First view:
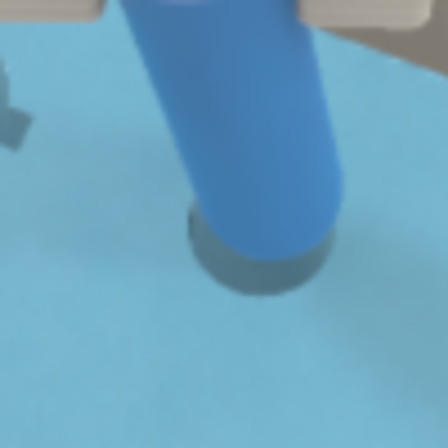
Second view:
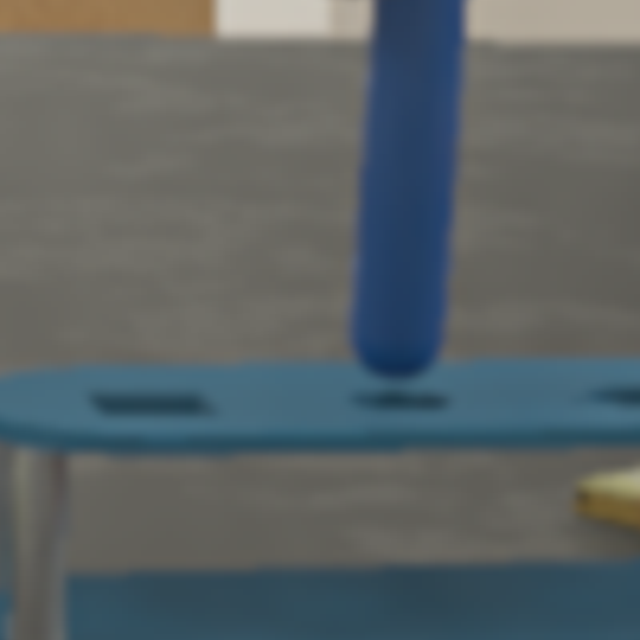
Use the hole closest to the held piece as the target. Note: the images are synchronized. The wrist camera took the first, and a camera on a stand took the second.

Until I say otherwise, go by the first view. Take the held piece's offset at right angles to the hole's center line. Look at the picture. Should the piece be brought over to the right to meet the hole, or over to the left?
left
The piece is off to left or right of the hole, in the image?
Right
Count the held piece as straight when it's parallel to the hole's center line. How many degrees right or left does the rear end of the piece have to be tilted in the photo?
3° right.
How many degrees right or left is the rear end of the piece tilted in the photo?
3° left.
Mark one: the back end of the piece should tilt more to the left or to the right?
right
